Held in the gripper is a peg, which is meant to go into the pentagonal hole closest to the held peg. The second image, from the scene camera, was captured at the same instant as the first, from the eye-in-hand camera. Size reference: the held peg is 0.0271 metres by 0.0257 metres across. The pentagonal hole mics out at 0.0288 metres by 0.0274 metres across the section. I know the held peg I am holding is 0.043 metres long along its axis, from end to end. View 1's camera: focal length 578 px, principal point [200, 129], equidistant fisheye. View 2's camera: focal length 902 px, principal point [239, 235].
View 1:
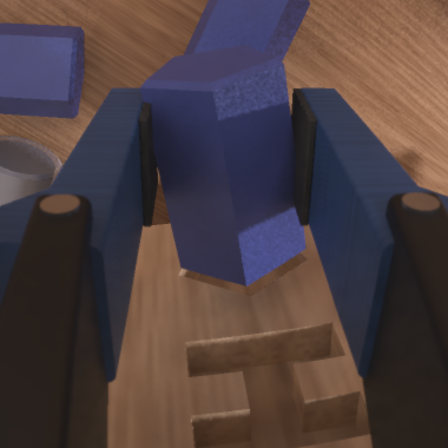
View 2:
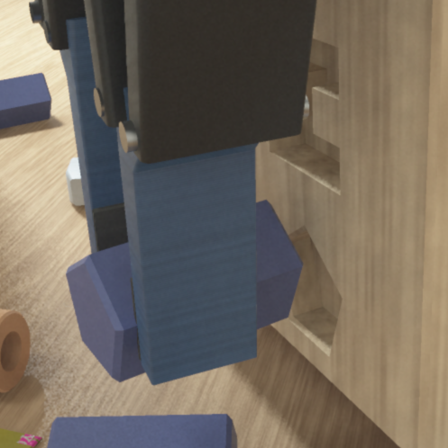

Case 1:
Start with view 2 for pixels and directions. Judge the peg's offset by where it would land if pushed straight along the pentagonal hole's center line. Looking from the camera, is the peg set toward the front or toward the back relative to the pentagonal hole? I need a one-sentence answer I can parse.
It is set toward the front.

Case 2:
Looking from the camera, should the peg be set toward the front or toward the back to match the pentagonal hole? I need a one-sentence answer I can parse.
It should be set toward the back.

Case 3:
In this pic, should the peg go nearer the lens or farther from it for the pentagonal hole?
Farther

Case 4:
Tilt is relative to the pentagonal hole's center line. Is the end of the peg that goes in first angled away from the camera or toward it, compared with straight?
away

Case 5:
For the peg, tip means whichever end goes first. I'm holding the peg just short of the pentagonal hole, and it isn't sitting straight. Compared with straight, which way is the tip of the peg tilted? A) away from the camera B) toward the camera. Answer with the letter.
A

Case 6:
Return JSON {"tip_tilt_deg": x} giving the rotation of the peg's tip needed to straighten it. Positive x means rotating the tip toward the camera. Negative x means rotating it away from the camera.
{"tip_tilt_deg": 4}

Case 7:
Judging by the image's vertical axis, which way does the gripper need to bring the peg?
Down

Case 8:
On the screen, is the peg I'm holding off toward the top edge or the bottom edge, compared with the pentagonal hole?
top

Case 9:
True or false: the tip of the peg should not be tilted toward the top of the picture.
True

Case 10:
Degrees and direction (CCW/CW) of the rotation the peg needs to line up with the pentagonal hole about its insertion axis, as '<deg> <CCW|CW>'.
4 CCW

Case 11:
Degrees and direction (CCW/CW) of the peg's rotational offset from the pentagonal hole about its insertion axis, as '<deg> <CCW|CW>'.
4 CW
